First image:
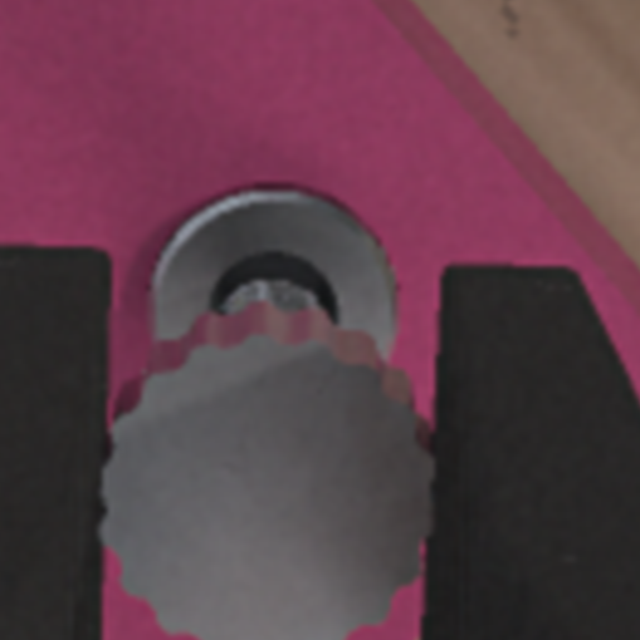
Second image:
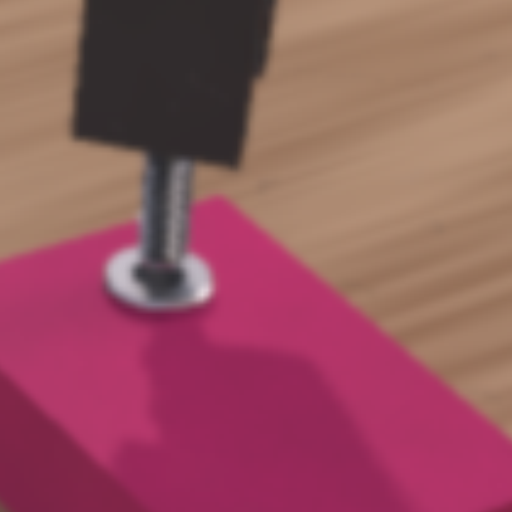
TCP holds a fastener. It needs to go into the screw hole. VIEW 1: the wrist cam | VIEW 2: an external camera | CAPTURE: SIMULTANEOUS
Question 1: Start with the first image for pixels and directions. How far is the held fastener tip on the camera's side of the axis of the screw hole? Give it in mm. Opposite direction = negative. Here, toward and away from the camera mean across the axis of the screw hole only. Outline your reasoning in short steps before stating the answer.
The first image: tip at (271, 335), screw hole at (273, 315)
The second image: tip at (162, 255), screw hole at (158, 274)
Let g be the gap along the axis, d the offset away from the first image's camera, and s the offset to the right in the first image
s ≈ -0.1 mm
In the first image it looks 1.0 mm out along the axis: 0.27 g + 0.96 d = 1.0
In the second image it looks 2.1 mm out along the axis: 0.84 g - 0.05 d + 0.54 s = 2.1
Solving: g = 2.6 mm, d = 0.3 mm
So: -0.3
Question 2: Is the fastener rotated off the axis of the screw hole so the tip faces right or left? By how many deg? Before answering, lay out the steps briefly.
Tip at (271, 335)
20 mm back along its center line: (268, 463)
If it were straight, that would be at (268, 463)
The difference has a component of 0.1 px right
At about 23.07 px/mm, that's 0.1 / 23.07 = 0.0 mm
Its tail end leans asin(0.0 / 20) = 0° that way
So: 0 degrees
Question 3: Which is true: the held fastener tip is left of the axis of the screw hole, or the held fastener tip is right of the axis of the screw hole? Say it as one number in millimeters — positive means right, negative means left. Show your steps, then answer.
Tip at (271, 335), screw hole at (273, 315)
Gap along the axis ≈ 2.6 mm
Pushed straight in, it lands at (271, 321)
Its miss has a component of 1.4 px left
Scale that way ≈ 19.87 px/mm
Offset = 1.4 / 19.87 = 0.1 mm
So: -0.1
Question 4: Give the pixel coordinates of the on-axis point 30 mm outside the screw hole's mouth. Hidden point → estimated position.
(268, 514)
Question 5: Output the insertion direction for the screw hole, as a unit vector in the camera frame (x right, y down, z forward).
[0.03, -0.22, 0.97]
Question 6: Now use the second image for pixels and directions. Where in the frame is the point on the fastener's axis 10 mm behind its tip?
(168, 179)
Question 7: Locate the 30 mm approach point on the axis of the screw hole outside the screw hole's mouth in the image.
(175, 40)
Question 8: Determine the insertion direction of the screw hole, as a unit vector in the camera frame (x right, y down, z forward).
[-0.10, 0.73, 0.68]
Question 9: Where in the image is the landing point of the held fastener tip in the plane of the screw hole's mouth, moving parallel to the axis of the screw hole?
(161, 274)
